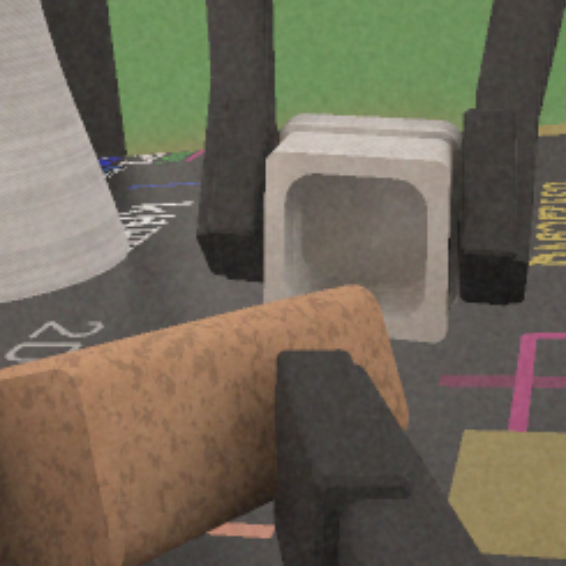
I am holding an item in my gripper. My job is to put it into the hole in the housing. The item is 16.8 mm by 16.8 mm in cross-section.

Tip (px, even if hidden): (333, 367)
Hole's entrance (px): (354, 245)
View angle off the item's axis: 34.0 degrees
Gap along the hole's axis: 24 mm
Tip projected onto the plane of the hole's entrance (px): (354, 300)

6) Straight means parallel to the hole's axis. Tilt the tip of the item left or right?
Left

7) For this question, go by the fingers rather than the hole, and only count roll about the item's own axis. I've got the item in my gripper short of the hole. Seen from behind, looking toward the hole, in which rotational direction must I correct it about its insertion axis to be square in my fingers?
Clockwise

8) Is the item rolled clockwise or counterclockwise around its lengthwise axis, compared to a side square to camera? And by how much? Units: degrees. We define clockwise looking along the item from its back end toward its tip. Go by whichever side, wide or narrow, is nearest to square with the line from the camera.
7.9 degrees clockwise

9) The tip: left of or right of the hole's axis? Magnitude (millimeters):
2 mm right

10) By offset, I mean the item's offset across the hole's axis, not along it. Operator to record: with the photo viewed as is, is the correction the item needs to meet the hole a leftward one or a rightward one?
Leftward

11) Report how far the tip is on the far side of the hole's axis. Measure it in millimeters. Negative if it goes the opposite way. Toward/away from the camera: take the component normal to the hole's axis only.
7

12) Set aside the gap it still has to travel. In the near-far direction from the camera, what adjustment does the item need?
Move it nearer the camera.

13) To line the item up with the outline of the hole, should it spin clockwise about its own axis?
Yes

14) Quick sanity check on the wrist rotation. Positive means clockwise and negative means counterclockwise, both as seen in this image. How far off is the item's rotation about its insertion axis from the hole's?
-20.9°
